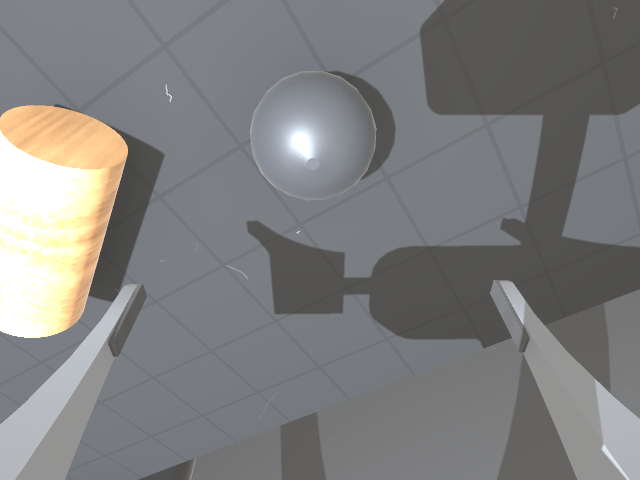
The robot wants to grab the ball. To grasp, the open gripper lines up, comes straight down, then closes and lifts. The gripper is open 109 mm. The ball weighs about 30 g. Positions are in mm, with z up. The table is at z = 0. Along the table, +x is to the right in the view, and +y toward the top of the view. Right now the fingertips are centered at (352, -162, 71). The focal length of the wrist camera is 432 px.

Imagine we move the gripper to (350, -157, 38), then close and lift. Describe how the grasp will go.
The fingers miss it, and close on air.
